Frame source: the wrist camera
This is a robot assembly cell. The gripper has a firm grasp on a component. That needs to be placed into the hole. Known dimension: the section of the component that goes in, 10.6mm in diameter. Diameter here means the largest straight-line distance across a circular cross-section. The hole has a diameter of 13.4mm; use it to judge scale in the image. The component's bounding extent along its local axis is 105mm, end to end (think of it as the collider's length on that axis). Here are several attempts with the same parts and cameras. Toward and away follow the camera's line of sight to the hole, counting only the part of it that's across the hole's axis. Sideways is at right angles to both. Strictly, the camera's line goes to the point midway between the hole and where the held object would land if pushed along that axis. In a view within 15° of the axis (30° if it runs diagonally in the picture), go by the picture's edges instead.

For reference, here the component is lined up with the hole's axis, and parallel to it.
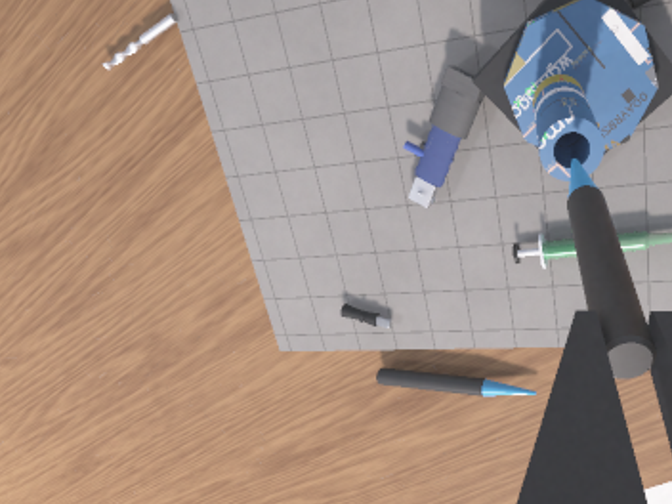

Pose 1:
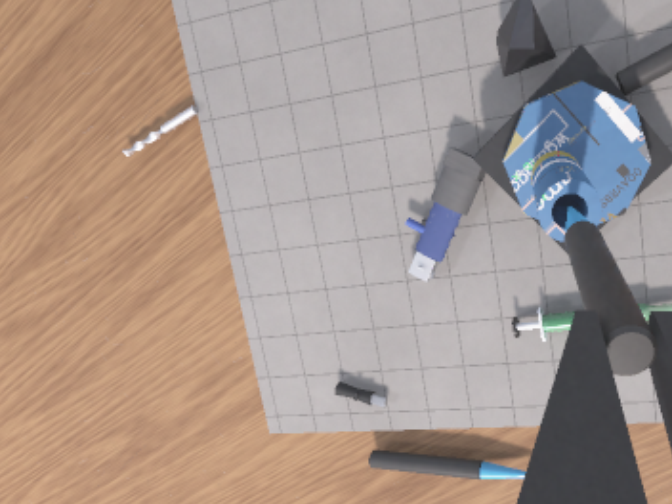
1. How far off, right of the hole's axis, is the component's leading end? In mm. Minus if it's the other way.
0.5
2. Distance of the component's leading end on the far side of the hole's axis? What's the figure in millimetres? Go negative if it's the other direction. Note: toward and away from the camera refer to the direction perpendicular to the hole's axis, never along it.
-1.2
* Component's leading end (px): [570, 209]
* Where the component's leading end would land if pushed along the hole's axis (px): [570, 208]

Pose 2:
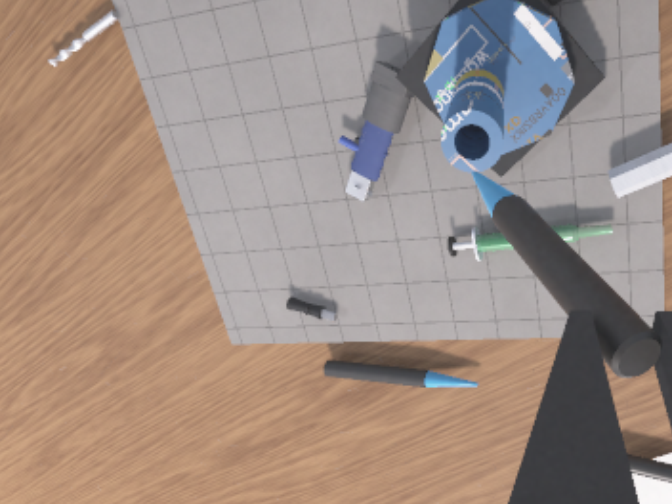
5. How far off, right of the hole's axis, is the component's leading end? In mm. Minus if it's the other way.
2.4
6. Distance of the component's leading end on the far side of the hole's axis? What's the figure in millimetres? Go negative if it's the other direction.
2.1
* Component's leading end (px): [474, 173]
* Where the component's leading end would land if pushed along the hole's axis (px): [477, 149]

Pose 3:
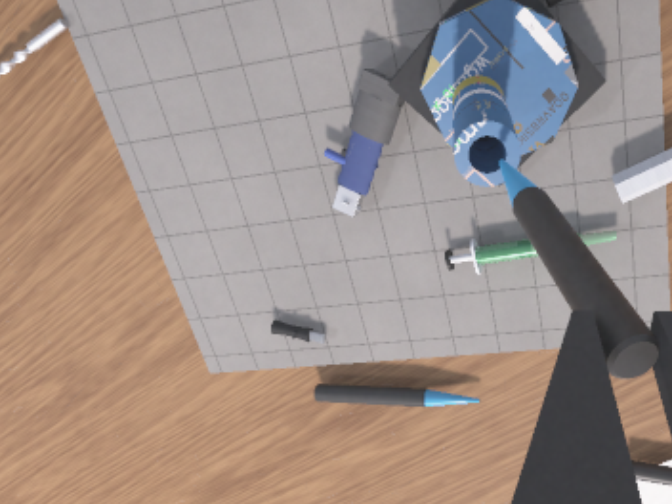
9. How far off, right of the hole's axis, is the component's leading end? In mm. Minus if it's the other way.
4.4
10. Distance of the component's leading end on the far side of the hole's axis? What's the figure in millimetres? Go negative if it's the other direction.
1.1
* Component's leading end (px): [501, 162]
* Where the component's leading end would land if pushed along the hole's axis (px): [500, 155]

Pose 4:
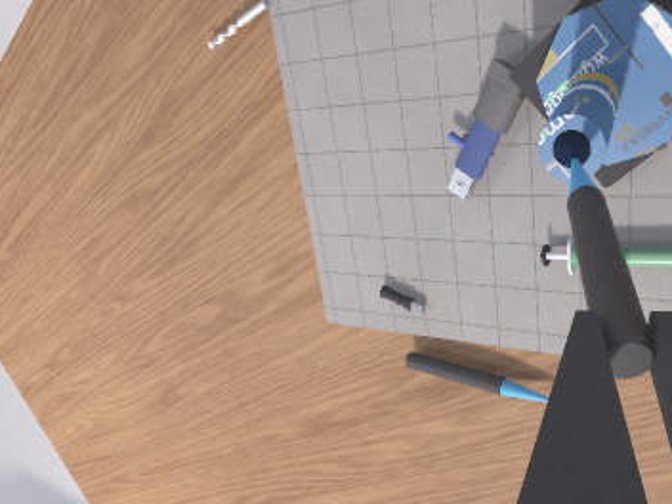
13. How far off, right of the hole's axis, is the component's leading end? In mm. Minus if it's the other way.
2.5
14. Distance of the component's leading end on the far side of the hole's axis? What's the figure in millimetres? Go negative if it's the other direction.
3.1
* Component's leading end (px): [574, 161]
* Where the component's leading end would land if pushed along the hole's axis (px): [574, 160]

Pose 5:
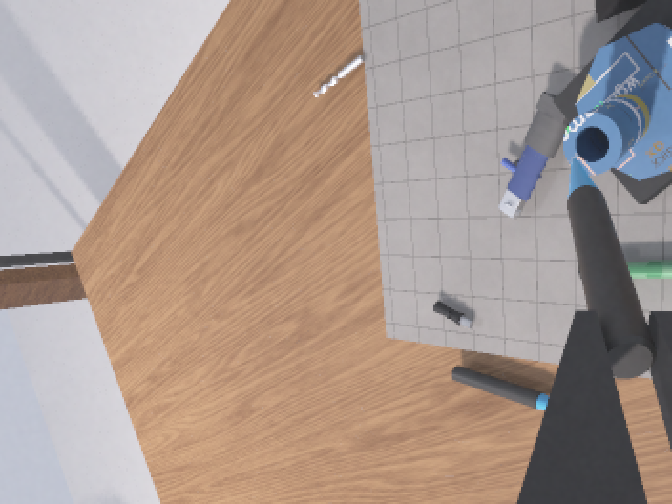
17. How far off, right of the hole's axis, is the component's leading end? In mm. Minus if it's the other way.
1.0
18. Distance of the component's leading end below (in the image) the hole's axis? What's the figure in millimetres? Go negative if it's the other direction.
0.6
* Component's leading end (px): [574, 161]
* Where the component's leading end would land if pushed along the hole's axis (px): [594, 146]

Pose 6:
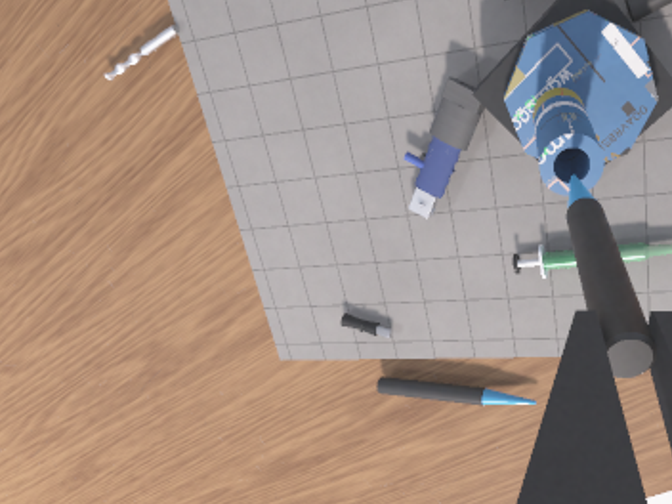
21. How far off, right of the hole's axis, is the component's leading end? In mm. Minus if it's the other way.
-0.4
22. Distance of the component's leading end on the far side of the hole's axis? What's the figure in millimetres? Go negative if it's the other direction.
1.3
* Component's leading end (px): [573, 177]
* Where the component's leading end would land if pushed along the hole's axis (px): [571, 169]
